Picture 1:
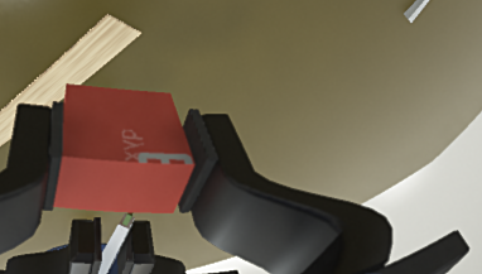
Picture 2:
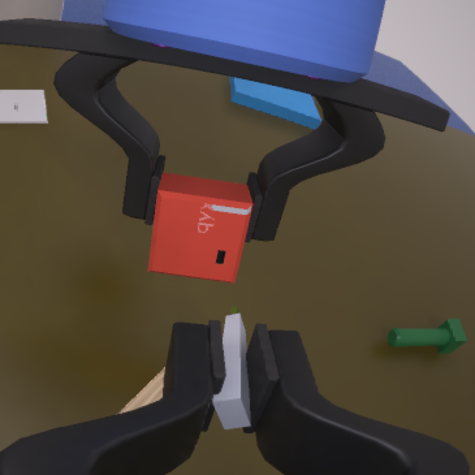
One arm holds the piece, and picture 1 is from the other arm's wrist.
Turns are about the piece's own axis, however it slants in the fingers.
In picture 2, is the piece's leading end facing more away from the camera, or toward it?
away
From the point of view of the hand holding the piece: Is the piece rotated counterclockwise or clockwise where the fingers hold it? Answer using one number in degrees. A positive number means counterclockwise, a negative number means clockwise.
27
